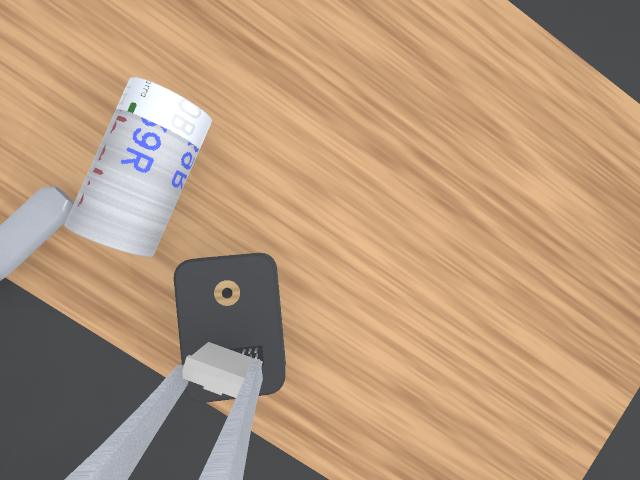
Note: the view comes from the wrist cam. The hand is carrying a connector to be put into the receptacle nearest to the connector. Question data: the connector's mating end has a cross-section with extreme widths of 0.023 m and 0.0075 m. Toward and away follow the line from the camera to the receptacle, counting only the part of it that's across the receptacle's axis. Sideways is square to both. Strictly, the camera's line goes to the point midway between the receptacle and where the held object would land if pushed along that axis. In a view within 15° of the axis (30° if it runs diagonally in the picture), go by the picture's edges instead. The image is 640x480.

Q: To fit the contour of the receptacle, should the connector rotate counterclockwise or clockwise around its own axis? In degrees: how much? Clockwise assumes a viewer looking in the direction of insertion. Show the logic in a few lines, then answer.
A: Across its leading end, its midline runs from [206, 350] to [260, 370]
Matched to the receptacle, that would run from [205, 361] to [261, 358]
So it's rolled about 24° clockwise
Final answer: Counterclockwise, 24 degrees

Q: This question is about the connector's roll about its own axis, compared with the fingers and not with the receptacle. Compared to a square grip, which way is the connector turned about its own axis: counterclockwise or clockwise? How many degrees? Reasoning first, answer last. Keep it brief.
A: Across its leading end, its midline runs from [206, 350] to [260, 370]
Square in the fingers, that would run from [204, 361] to [261, 358]
So it's rolled about 23° clockwise
Final answer: Clockwise, 23 degrees

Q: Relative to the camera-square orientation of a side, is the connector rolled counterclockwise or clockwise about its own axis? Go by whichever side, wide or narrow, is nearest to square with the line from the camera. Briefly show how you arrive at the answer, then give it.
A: Across its leading end, its midline runs from [206, 350] to [260, 370]
Square to the camera, that would run from [211, 340] to [254, 379]
So it's rolled about 23° counterclockwise
Final answer: Counterclockwise

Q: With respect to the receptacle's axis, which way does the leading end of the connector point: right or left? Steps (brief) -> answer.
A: Leading end at [233, 360]
10 mm back along its center line: [224, 369]
If it were straight, that would be at [229, 367]
The difference has a component of 3.6 px left
At about 2.72 px/mm, that's 3.6 / 2.72 = 1.3 mm
Its back end leans asin(1.3 / 10) = 7° that way, so its leading end points right
Final answer: Right

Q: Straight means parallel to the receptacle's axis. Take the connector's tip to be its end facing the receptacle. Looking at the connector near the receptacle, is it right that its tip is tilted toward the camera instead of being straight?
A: Yes

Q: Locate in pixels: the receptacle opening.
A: [233, 358]

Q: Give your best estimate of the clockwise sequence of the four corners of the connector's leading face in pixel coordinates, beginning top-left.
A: [208, 341], [263, 361], [257, 378], [203, 358]

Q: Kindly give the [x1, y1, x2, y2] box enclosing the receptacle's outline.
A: [202, 345, 264, 372]

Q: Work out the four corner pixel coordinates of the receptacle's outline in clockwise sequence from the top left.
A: [202, 351], [262, 345], [264, 365], [204, 372]

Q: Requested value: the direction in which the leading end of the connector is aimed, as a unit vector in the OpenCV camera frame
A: [0.09, -0.09, 0.99]

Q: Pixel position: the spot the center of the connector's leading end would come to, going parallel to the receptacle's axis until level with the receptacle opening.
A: [233, 358]
